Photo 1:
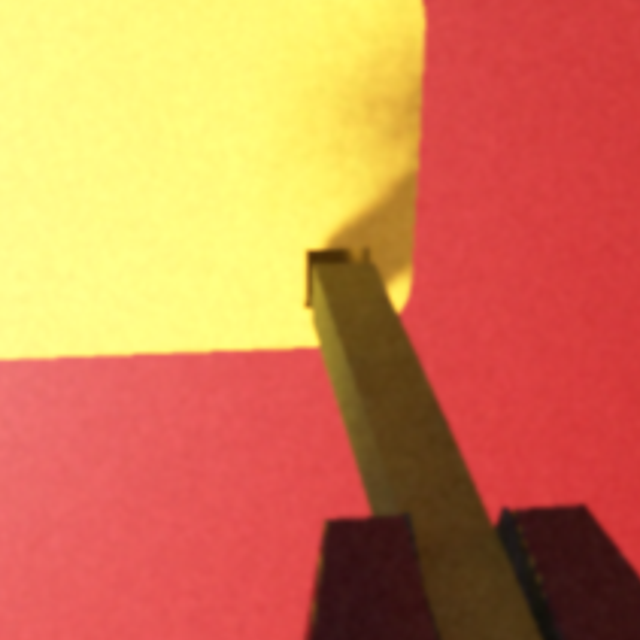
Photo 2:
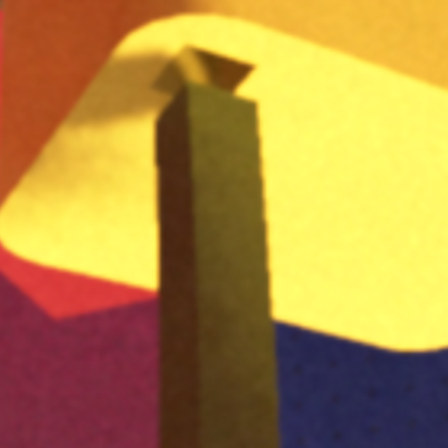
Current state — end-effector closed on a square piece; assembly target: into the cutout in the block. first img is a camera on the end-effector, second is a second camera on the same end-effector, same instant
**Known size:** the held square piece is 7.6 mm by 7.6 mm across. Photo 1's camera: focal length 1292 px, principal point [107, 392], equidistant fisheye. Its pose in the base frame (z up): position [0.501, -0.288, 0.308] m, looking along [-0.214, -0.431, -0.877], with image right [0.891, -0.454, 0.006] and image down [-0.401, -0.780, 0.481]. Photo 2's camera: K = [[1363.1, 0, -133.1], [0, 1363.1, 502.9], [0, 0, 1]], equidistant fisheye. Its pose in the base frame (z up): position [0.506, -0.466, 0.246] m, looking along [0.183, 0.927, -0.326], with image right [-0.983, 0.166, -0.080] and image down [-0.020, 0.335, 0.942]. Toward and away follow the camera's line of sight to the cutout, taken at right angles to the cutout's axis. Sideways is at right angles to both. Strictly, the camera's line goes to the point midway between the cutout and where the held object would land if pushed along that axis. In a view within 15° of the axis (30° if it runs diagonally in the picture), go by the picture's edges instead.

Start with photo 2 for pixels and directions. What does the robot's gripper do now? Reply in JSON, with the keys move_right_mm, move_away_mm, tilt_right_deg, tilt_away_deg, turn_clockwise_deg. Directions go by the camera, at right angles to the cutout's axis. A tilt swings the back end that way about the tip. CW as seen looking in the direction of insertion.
{"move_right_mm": 0.0, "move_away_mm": 0.0, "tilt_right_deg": 0, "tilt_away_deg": 0, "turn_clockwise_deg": 0}

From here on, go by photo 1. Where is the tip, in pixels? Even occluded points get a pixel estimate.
[342, 292]

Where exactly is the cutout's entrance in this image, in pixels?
[336, 278]

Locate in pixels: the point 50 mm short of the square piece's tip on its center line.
[431, 526]

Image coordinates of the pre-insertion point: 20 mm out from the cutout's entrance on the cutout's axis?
[366, 351]

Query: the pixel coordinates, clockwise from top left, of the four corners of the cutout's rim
[305, 249], [370, 247], [367, 307], [303, 309]

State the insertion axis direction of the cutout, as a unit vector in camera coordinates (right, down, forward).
[-0.01, -0.48, 0.88]

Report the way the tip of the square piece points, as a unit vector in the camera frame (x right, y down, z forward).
[0.00, -0.48, 0.88]

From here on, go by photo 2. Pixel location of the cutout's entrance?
[203, 76]

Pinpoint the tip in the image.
[205, 110]

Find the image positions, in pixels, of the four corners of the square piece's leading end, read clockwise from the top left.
[187, 79], [258, 100], [221, 140], [152, 121]

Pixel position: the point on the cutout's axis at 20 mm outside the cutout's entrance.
[211, 252]

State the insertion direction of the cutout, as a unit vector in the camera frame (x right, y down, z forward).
[0.08, -0.94, 0.33]

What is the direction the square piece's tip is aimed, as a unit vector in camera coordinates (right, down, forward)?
[0.07, -0.94, 0.32]

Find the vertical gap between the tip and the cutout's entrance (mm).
4 mm

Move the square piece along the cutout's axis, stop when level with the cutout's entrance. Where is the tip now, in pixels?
[203, 77]

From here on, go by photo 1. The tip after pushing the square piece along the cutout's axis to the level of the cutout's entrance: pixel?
[336, 278]
